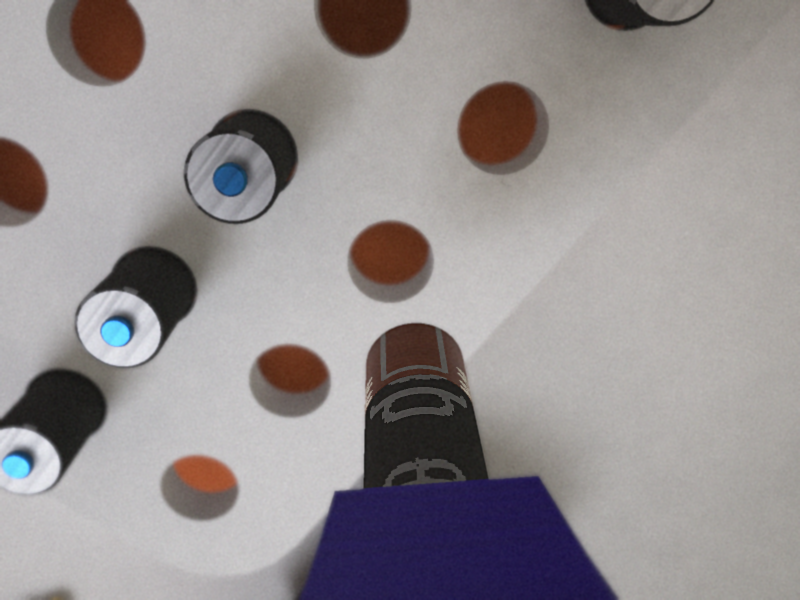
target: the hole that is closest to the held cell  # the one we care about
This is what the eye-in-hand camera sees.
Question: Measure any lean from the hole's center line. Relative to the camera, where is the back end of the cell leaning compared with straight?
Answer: Away from the camera

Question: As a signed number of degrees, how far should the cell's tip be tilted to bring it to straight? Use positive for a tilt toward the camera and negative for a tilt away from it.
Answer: -6°

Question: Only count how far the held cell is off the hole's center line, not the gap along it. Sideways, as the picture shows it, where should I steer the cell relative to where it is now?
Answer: Further left

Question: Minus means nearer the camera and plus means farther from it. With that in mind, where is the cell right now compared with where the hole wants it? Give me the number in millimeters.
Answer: +4.2 mm

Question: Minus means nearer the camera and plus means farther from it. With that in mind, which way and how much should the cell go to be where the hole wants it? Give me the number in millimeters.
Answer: -4.2 mm
